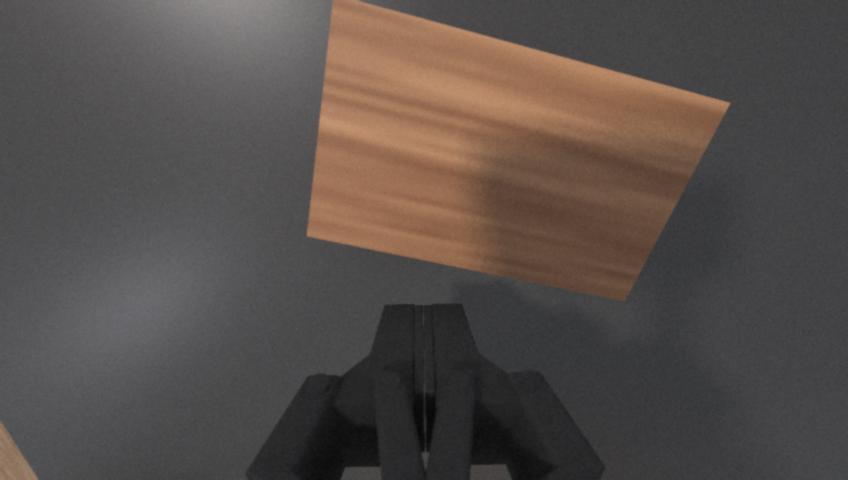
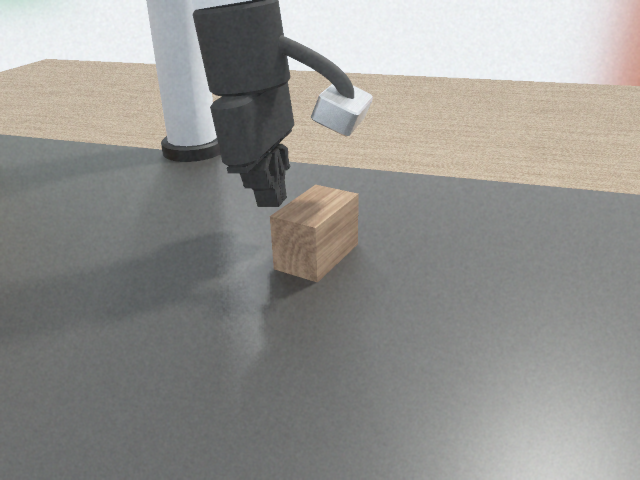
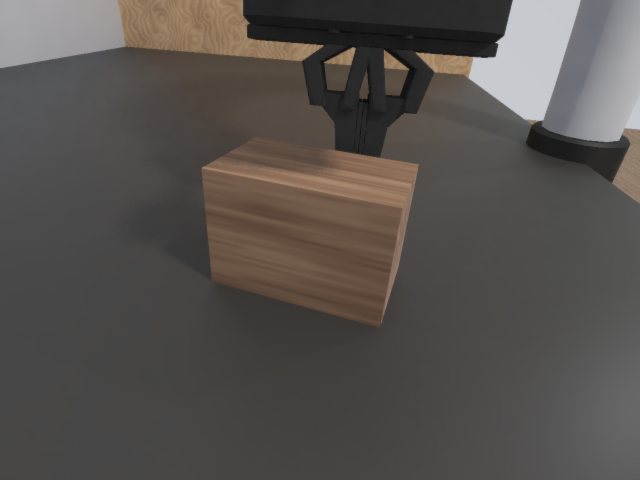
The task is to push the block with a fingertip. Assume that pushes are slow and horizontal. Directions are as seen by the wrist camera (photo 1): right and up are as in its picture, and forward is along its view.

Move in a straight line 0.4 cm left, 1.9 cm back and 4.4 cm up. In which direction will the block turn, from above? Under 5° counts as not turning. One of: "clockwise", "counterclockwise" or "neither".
clockwise

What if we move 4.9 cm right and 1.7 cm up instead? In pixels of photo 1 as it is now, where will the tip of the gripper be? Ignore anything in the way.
[585, 277]

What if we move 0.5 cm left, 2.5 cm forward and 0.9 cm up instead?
[409, 292]

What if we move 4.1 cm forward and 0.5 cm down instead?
[423, 320]
